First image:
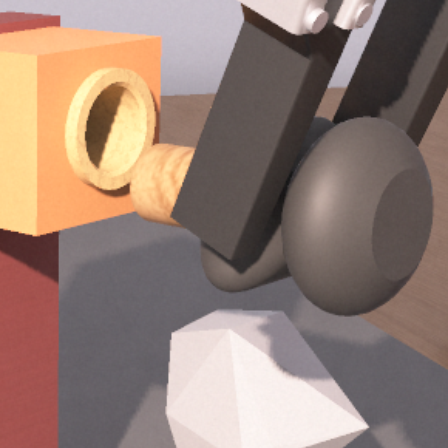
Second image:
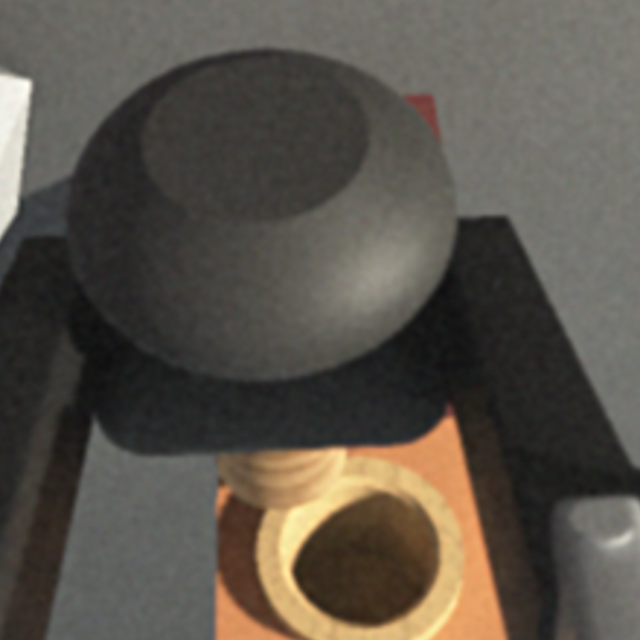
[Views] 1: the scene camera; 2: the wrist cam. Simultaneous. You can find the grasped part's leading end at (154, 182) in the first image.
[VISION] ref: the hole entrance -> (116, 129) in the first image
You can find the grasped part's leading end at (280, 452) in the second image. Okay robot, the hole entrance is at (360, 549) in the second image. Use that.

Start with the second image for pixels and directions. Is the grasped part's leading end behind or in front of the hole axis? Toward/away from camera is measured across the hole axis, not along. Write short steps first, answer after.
The second image: tip at (280, 452), hole at (360, 549)
The first image: tip at (154, 182), hole at (116, 129)
Let g be the gap along the axis, d the offset away from the second image's camera, and s the offset to the right in the second image
s ≈ -10.7 mm
In the second image it looks 12.7 mm out along the axis: 0.42 g + 0.9 d + 0.07 s = 12.7
In the first image it looks 10.6 mm out along the axis: 0.78 g + 0.13 d - 0.62 s = 10.6
Solving: g = 2.8 mm, d = 13.6 mm
Answer: Behind

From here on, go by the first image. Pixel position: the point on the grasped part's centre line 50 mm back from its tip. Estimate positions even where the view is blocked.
(339, 213)

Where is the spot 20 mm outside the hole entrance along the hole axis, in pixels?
(186, 139)

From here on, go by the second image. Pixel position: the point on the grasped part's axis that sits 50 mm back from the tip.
(262, 229)

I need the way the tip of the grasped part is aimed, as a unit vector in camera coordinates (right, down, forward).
[0.04, 0.67, 0.74]

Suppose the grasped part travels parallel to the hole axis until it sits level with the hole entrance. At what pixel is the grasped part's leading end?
(281, 462)

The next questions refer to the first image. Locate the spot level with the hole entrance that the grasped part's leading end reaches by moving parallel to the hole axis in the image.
(144, 180)

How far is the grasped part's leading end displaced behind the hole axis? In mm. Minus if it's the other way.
13.4
